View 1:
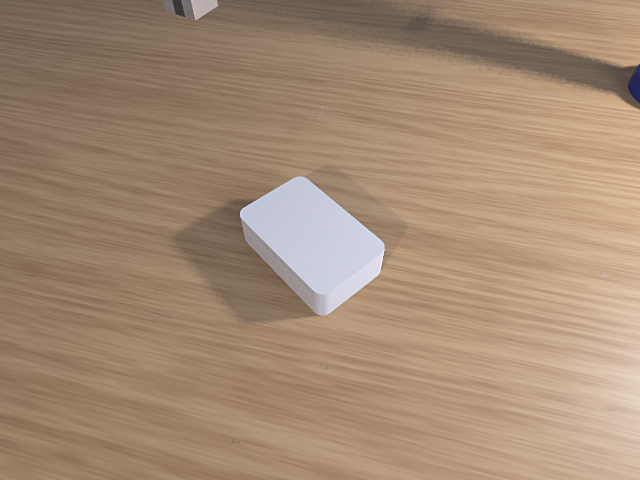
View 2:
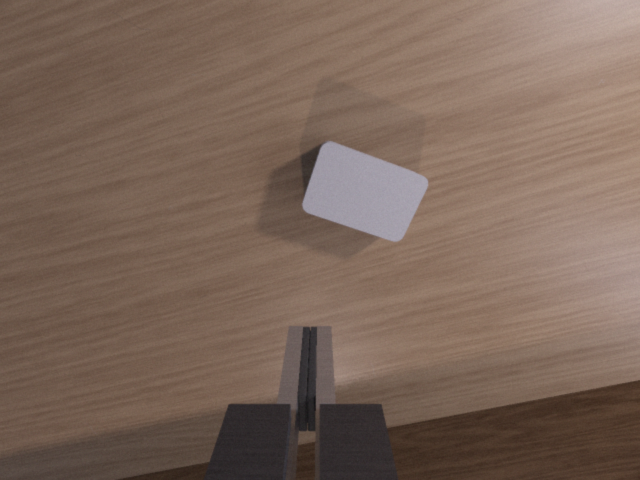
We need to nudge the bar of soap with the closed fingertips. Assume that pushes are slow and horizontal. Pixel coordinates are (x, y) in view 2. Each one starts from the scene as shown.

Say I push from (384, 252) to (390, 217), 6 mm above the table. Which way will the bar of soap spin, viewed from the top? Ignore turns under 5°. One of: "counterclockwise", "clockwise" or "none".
counterclockwise

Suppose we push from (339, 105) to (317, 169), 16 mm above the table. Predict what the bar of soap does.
It slides, and turns counterclockwise by about 25° (seen from above).

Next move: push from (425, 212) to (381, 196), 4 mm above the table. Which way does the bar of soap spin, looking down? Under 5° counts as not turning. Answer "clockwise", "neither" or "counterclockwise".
neither
